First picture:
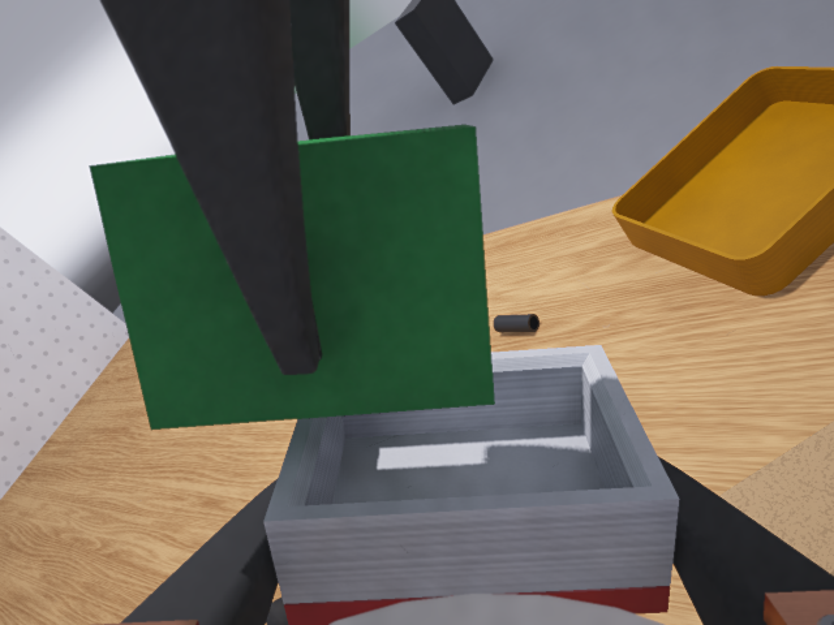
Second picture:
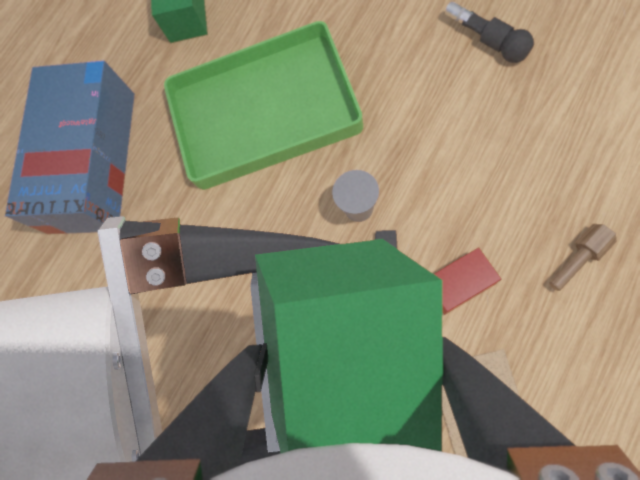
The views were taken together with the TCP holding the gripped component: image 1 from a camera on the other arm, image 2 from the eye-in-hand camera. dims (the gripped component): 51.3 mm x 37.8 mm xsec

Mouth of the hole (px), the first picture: (461, 418)
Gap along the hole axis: 13 mm
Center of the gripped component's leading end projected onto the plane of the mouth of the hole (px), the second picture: (321, 310)
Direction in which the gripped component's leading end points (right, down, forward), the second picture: [-0.23, -0.24, 0.94]
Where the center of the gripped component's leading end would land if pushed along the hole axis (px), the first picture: (349, 431)

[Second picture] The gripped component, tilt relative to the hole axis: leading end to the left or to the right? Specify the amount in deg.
Left, 8 deg
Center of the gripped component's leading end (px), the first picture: (339, 370)
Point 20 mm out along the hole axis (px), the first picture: (454, 320)
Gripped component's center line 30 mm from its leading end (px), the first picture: (315, 197)
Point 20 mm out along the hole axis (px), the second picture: (339, 400)
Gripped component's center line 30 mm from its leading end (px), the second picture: (354, 377)
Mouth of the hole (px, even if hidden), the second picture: (331, 366)

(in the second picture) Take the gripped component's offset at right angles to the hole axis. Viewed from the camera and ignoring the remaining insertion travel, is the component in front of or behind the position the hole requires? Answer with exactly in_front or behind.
in_front
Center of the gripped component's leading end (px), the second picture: (325, 328)
